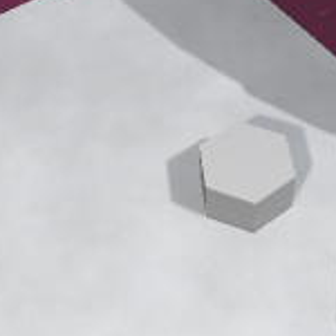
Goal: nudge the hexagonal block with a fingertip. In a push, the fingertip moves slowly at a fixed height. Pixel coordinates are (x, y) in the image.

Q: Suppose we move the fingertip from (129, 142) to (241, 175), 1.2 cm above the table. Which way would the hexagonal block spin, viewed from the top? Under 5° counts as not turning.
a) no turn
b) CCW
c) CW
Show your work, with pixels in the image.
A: In the image, it goes mostly right.
The center of mass is at (246, 176).
The push's line passes through the center of mass.
Pushing right, through the center of mass, slides it with almost no turn.
Answer: a
